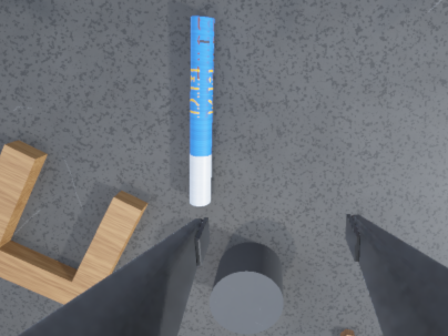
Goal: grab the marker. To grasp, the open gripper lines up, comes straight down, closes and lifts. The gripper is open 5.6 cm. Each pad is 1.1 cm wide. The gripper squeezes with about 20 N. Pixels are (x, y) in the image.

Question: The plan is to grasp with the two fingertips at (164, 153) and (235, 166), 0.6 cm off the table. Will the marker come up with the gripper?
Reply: Yes.
